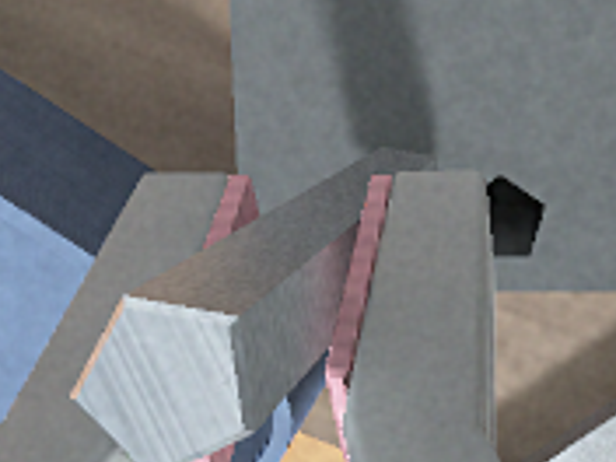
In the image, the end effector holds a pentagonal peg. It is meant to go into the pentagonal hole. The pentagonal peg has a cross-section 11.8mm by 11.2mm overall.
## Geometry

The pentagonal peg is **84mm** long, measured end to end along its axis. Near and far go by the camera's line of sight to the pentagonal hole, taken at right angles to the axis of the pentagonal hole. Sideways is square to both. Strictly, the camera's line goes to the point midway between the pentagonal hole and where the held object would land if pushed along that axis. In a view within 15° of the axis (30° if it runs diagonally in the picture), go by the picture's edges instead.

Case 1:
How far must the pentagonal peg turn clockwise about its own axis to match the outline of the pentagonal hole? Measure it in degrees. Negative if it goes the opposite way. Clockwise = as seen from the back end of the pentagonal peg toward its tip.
25
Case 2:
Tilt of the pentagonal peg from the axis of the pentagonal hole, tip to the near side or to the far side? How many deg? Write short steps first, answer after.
Tip at (403, 189)
50 mm back along its center line: (305, 270)
If it were straight, that would be at (306, 323)
The difference has a component of 46.2 px to the near side
At about 10.67 px/mm, that's 46.2 / 10.67 = 4.3 mm
Its back end leans asin(4.3 / 50) = 5° that way, so its tip points to the far side
Final answer: far side, 5 degrees
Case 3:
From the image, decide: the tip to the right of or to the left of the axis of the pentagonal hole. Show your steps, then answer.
Tip at (403, 189), pentagonal hole at (501, 220)
Gap along the axis ≈ 4.3 mm
Pushed straight in, it lands at (408, 181)
Its miss has a component of 100.2 px left
Scale that way ≈ 7.44 px/mm
Offset = 100.2 / 7.44 = 13.5 mm
Final answer: left
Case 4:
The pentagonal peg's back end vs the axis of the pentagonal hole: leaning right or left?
left
